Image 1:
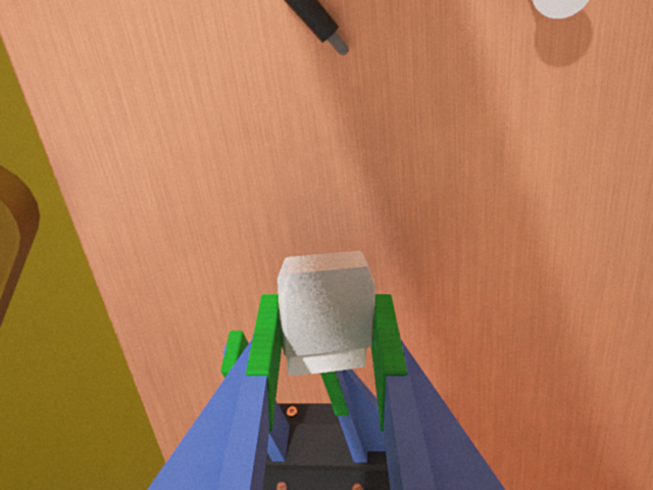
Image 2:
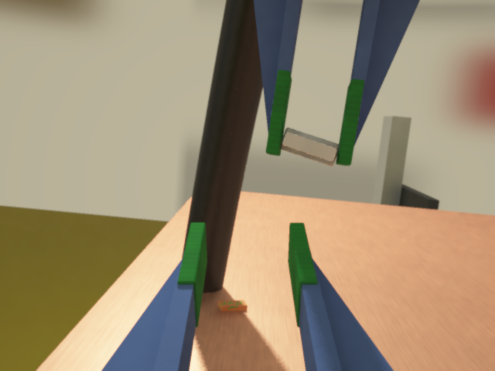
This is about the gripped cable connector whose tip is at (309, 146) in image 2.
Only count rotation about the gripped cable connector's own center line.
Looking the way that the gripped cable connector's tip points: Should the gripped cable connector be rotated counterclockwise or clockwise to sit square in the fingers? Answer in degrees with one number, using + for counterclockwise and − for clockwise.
-10
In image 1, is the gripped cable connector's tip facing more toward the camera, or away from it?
Away
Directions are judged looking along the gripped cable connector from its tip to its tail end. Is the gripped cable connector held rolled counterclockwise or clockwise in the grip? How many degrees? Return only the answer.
10° clockwise
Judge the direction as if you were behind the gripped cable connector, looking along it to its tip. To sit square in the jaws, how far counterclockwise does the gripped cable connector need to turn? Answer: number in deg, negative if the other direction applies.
-10
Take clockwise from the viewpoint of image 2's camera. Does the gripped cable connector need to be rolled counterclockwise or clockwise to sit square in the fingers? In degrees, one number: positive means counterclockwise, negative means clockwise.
+10
